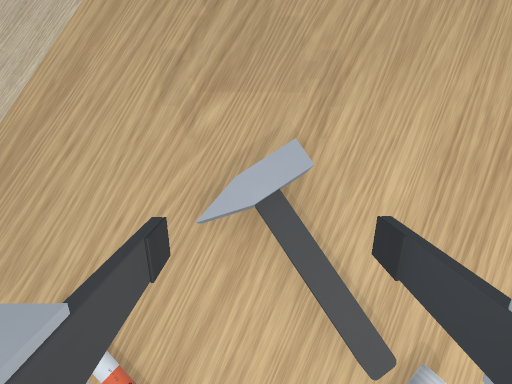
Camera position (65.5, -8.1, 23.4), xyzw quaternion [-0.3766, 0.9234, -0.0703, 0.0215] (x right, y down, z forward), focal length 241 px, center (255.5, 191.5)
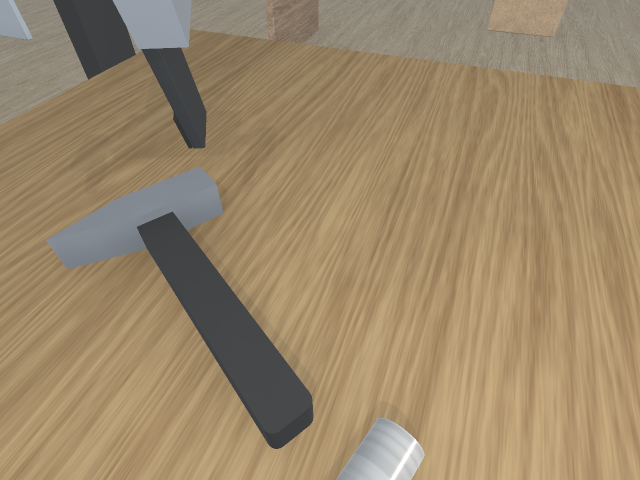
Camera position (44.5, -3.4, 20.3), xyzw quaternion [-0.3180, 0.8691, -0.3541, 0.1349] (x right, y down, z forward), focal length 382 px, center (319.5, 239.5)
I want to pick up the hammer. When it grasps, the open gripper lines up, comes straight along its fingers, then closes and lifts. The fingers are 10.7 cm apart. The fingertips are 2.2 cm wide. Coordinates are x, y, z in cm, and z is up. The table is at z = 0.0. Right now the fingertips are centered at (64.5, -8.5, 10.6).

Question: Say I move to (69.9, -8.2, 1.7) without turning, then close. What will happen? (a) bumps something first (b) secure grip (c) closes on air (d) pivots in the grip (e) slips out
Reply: a

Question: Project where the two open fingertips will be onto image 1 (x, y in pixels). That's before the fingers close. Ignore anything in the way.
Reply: (160, 192) and (278, 192)
